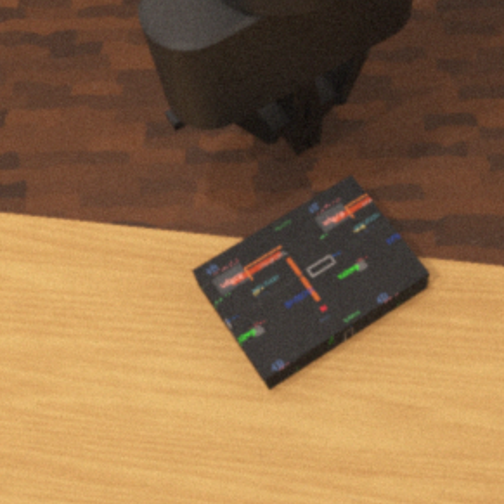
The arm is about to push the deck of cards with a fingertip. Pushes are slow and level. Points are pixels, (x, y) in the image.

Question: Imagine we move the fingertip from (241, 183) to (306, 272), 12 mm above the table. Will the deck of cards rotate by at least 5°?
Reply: No
